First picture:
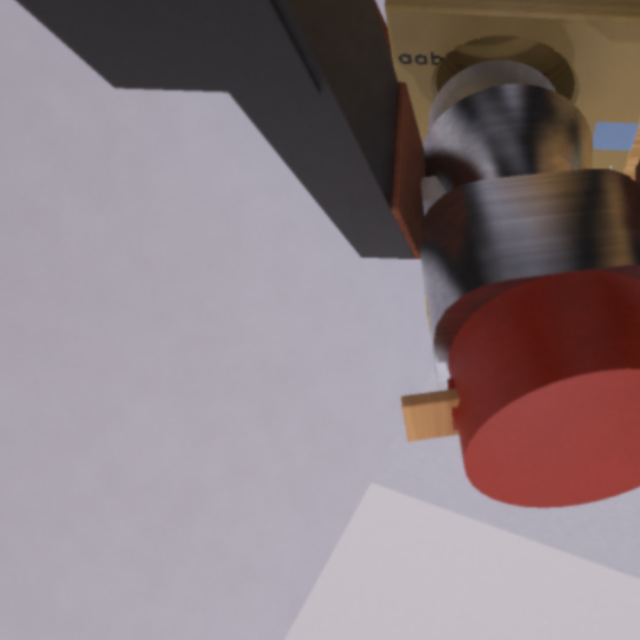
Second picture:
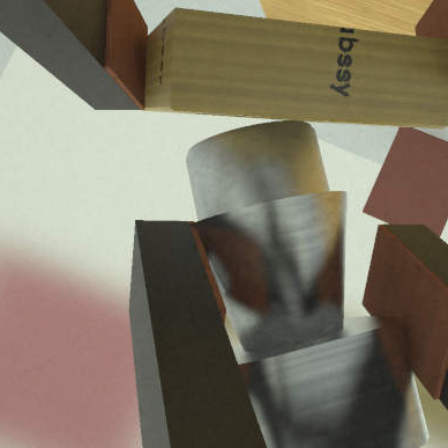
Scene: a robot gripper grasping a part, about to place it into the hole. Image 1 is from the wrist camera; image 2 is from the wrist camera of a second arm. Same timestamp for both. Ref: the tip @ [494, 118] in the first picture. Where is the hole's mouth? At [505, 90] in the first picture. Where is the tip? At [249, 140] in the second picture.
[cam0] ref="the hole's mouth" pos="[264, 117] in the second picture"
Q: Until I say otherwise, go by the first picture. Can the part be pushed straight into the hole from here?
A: No. Tilt the part's back end 11 deg left and 18 deg to the far side, pivoting on its tip. Move the part 2.3 mm right and 3.3 mm to the near side. Then slide it straight in.
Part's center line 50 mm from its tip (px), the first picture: [538, 271]
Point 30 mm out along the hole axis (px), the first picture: [500, 202]
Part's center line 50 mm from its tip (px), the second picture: [298, 358]
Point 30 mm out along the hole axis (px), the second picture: [256, 247]
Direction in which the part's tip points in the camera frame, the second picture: [-0.22, -0.96, 0.17]
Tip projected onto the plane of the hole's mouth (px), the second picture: [251, 117]
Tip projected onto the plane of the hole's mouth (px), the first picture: [494, 99]

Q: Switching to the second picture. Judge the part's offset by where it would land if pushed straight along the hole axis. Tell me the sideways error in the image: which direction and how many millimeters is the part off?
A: Left, 3.1 mm

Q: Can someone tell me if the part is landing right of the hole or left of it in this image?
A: It's landing left of it.
